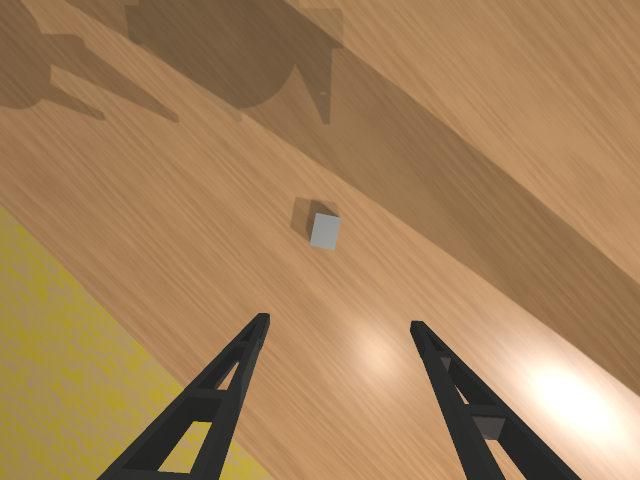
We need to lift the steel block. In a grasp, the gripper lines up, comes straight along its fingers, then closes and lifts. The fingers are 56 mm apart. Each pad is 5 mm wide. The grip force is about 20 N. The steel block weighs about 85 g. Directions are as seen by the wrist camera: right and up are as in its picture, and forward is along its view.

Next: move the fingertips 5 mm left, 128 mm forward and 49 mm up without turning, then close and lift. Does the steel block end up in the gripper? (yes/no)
yes
